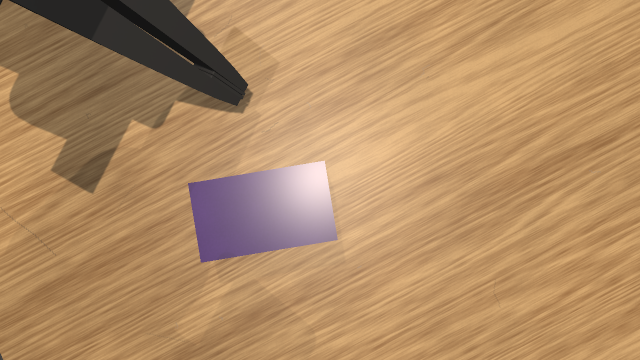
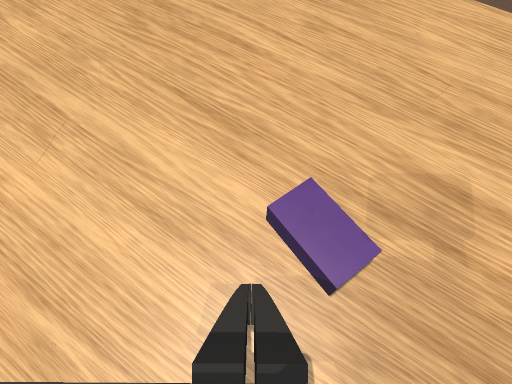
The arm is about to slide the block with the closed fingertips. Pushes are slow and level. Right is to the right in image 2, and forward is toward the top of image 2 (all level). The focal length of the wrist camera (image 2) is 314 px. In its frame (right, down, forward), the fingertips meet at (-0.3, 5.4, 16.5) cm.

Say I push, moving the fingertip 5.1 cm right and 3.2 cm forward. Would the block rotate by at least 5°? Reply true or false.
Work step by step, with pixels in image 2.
The push goes from (251, 295) to (340, 238).
In image 2, it goes mostly right.
The center of mass is at (319, 234).
The push's line passes below the center of mass.
Pushing right, below the center of mass, turns it counterclockwise.
Answer: true
